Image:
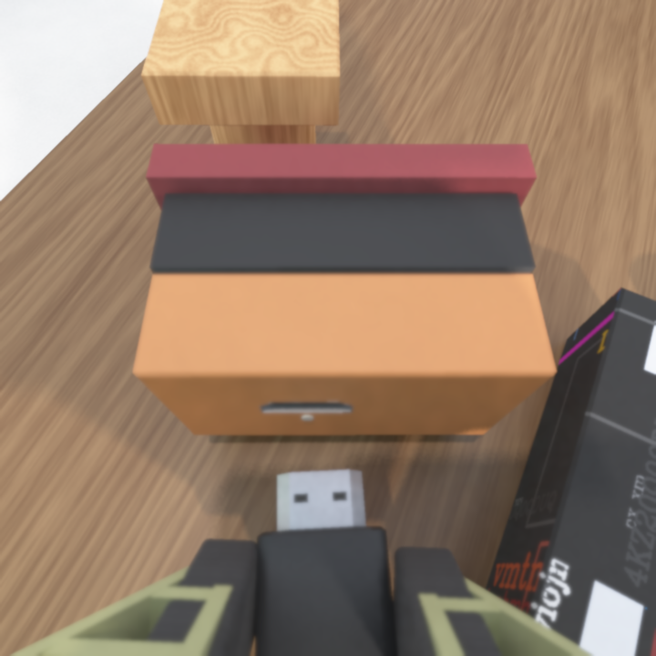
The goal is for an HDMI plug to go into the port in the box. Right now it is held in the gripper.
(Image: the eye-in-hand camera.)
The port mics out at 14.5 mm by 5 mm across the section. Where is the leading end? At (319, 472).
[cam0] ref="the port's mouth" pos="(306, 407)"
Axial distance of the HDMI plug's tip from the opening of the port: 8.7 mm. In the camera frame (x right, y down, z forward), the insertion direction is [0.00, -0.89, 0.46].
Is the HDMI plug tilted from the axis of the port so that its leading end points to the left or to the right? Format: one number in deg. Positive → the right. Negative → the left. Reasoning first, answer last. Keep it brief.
Leading end at (319, 472)
20 mm back along its center line: (324, 611)
If it were straight, that would be at (318, 611)
The difference has a component of 6.2 px to the right
At about 6.76 px/mm, that's 6.2 / 6.76 = 0.9 mm
Its tail end leans asin(0.9 / 20) = 3° that way, so its leading end points to the left
Final answer: -3
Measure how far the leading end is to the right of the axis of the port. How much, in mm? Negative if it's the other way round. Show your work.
Leading end at (319, 472), port at (306, 407)
Gap along the axis ≈ 8.7 mm
Pushed straight in, it lands at (319, 421)
Its miss has a component of 13.5 px to the right
Scale that way ≈ 5.93 px/mm
Offset = 13.5 / 5.93 = 2.3 mm
Final answer: 2.3
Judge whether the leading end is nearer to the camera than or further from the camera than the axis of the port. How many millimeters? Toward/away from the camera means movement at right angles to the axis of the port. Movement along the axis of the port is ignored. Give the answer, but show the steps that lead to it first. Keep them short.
Leading end at (319, 472), port at (306, 407)
Gap along the axis ≈ 8.7 mm
Pushed straight in, it lands at (319, 421)
Its miss has a component of 13.8 px further from the camera
Scale that way ≈ 1.74 px/mm
Offset = 13.8 / 1.74 = 7.9 mm
Final answer: 7.9 mm further
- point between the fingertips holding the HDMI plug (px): (325, 590)
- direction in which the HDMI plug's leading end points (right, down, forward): [-0.05, -0.89, 0.46]
